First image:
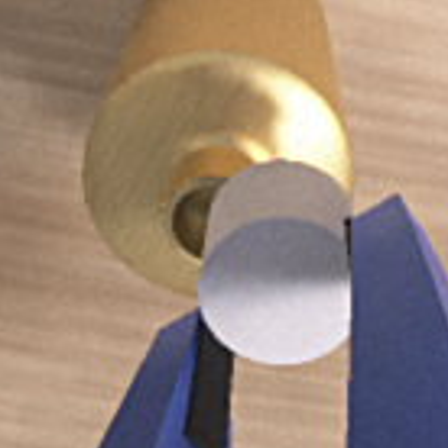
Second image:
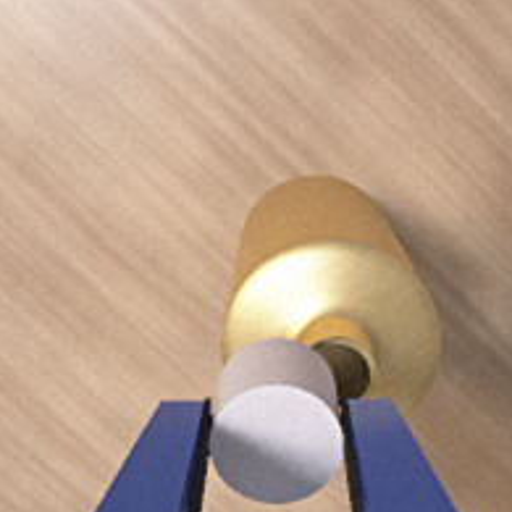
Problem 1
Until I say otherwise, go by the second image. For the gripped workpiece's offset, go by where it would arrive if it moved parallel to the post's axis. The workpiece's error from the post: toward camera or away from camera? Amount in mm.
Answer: Toward camera, 2.1 mm.
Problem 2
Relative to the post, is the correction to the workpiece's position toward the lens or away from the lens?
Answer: Away from the lens
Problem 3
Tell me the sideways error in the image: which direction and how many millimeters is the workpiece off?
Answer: Left, 10.5 mm
